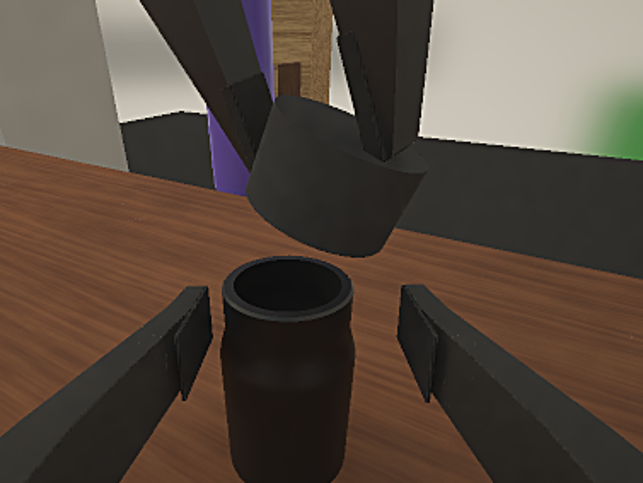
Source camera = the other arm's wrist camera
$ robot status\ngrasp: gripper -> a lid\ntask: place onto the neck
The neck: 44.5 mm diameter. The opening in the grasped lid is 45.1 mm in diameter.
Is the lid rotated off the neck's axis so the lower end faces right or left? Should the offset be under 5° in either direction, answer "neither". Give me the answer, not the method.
Left
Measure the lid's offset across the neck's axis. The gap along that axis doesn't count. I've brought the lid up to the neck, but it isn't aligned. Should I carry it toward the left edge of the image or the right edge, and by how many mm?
The left edge, 9.1 mm
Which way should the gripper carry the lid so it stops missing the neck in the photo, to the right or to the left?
It should carry it to the left.
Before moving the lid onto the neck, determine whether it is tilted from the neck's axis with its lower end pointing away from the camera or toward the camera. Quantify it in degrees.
4° away
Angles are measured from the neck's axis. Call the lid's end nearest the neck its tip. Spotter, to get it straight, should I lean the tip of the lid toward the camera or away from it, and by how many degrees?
Toward the camera, 4°
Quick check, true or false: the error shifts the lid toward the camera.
False
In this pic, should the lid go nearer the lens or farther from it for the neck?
Nearer
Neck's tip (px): (287, 282)
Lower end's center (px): (316, 214)
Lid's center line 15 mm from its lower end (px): (335, 171)
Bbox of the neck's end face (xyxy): [224, 255, 350, 317]
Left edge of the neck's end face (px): (224, 281)
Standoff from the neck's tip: 20.5 mm
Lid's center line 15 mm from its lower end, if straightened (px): (317, 167)
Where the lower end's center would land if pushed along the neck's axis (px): (314, 270)
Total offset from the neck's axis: 13.3 mm
